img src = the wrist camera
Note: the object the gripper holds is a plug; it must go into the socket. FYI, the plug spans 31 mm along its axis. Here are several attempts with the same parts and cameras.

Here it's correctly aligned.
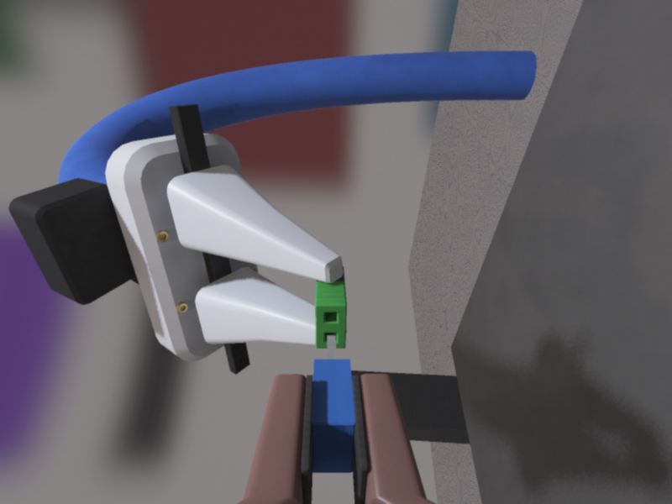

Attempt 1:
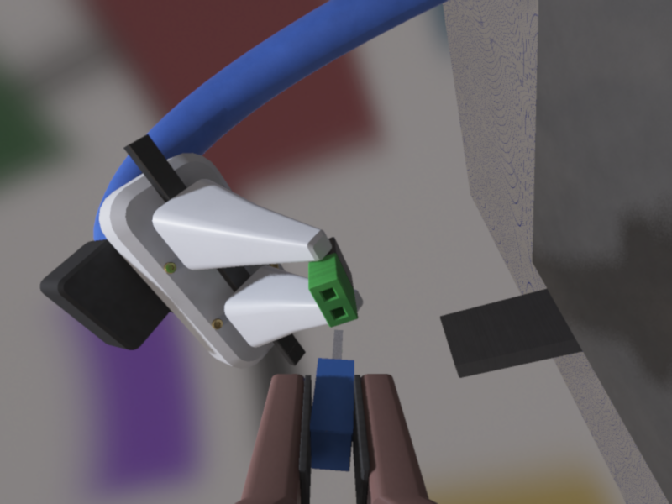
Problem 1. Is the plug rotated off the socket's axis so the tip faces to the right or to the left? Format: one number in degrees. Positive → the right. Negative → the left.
7
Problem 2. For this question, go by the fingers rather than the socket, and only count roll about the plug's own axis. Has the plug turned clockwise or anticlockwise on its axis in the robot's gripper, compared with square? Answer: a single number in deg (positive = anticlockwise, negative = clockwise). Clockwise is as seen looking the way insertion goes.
0
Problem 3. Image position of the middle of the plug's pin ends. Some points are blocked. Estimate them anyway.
x=338, y=342
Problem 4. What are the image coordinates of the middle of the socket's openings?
x=334, y=304
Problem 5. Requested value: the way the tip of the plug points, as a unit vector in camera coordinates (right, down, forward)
[0.07, -0.58, 0.81]
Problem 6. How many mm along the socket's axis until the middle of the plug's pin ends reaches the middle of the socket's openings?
10.0 mm

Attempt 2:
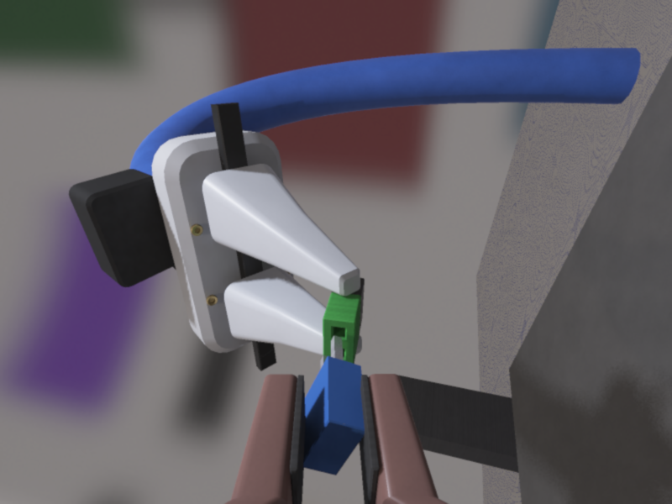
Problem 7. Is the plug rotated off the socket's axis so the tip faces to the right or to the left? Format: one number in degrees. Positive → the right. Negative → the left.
-11
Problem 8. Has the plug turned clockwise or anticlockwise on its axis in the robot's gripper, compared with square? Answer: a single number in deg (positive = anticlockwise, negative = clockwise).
-22
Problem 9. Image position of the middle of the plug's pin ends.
x=330, y=349
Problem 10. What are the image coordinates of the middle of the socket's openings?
x=338, y=343
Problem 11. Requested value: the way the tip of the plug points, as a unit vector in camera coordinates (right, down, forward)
[-0.01, -0.47, 0.88]
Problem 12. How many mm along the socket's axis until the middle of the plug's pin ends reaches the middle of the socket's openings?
2.9 mm
